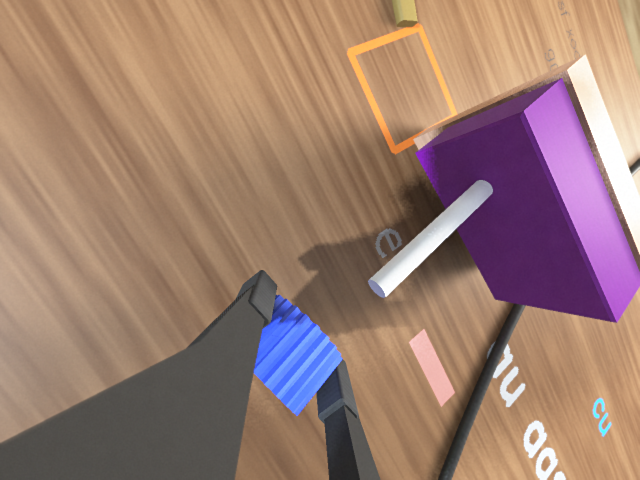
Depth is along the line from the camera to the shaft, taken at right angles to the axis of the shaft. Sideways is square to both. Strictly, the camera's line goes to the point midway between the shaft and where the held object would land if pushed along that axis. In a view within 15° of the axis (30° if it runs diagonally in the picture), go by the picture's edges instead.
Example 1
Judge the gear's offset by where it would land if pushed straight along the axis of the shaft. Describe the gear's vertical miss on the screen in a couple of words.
Too far up
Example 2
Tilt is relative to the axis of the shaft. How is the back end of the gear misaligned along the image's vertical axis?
Tilted down
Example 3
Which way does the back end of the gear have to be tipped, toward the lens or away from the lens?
Away from the lens
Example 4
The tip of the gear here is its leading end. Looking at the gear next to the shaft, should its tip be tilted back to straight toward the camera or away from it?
Its tip should be tilted back toward the camera.
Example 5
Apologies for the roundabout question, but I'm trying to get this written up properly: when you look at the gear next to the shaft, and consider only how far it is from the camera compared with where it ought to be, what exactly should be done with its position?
Move it closer to the camera
